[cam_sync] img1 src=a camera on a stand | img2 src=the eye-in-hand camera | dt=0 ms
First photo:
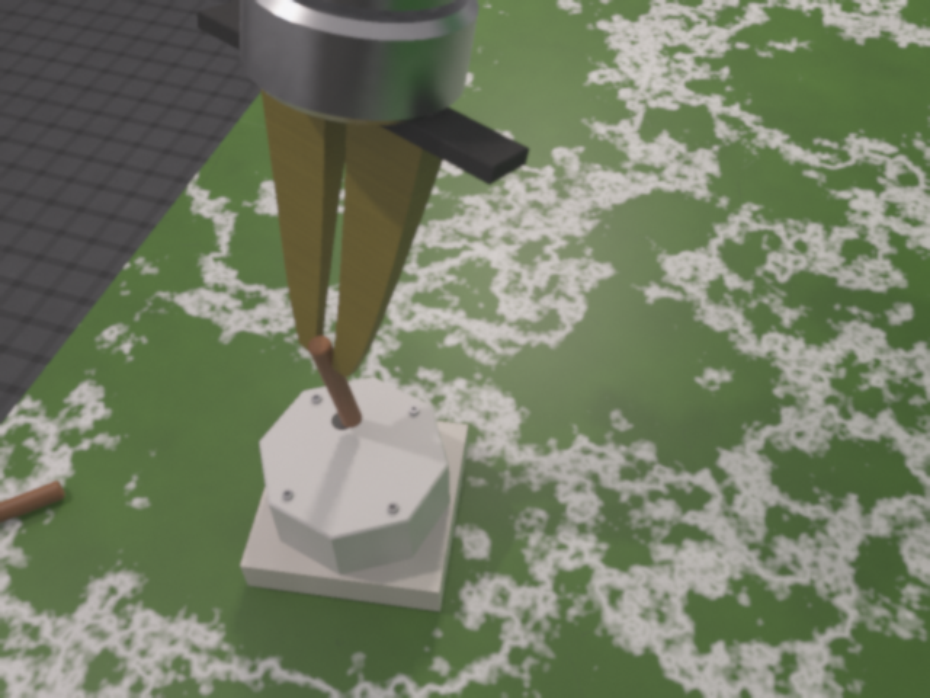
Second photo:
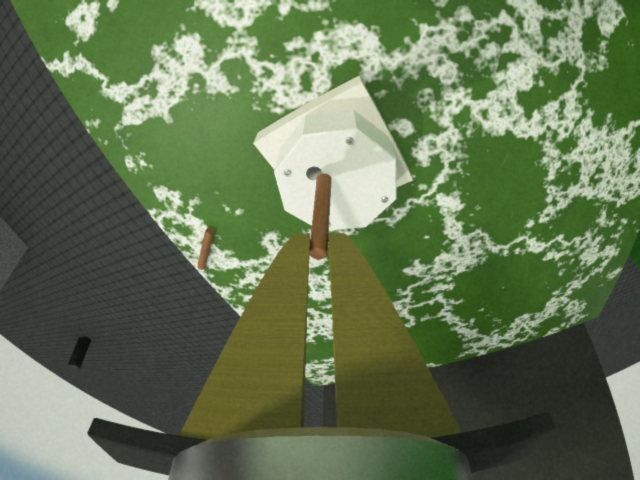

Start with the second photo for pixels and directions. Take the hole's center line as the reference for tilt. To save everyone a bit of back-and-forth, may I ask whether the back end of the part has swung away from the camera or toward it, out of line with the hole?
Away
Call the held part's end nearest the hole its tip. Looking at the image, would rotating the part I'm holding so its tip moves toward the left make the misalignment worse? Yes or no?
No
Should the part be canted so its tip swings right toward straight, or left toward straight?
Left
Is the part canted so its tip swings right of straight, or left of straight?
Right
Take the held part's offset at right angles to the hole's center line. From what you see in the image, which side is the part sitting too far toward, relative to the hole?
The right
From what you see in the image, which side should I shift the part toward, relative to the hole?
The left
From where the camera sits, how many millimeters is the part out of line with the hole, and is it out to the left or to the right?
5.9 mm, to the right
